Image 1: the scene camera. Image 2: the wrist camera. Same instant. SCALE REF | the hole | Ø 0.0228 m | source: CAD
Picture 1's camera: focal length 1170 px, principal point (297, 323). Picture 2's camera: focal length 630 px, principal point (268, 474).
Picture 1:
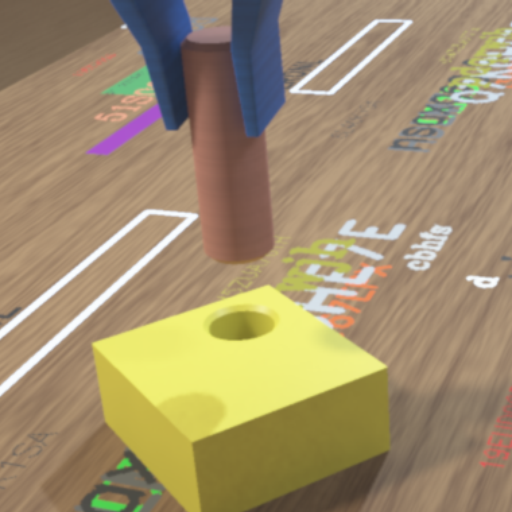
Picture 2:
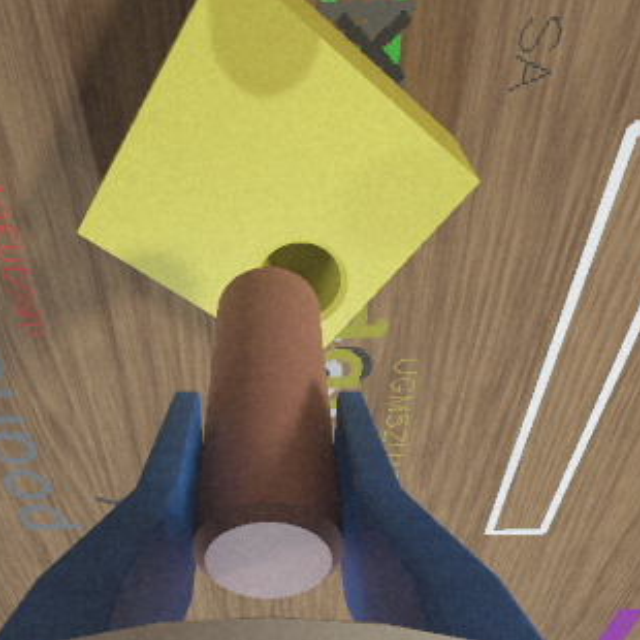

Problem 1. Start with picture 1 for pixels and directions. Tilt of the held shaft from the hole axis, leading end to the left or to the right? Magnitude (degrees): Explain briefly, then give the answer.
Leading end at (239, 251)
50 mm back along its center line: (224, 98)
If it were straight, that would be at (224, 98)
The difference has a component of 0.0 px to the left
At about 3.39 px/mm, that's 0.0 / 3.39 = 0.0 mm
Its back end leans asin(0.0 / 50) = 0° that way
Answer: 0°
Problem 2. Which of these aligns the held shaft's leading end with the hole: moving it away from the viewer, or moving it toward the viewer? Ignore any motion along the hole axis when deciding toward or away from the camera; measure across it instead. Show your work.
Picture 1: leading end at (239, 251), hole at (241, 321)
Picture 2: leading end at (268, 309), hole at (299, 285)
Let g be the gap along the axis, d the offset away from picture 1's camera, and s the offset to the right in picture 1
s ≈ 1.8 mm
In picture 1 it looks 22.0 mm out along the axis: 0.88 g + 0.47 d = 22.0
In picture 2 it looks 4.5 mm out along the axis: 0.49 g + 0.81 d + 0.33 s = 4.5
Solving: g = 33.1 mm, d = -15.2 mm
Answer: Away
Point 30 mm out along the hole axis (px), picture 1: (233, 241)
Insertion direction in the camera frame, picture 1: [0.07, 0.88, 0.47]
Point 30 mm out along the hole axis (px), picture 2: (303, 349)
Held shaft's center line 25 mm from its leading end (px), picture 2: (268, 378)
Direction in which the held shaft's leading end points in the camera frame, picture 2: [0.00, -0.72, 0.70]
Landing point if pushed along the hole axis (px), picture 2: (268, 241)
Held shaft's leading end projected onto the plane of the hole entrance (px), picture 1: (248, 342)
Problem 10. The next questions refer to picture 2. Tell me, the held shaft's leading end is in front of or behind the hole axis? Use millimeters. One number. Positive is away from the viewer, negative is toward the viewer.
-12.8
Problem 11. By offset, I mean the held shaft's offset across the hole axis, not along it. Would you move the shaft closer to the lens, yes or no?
No
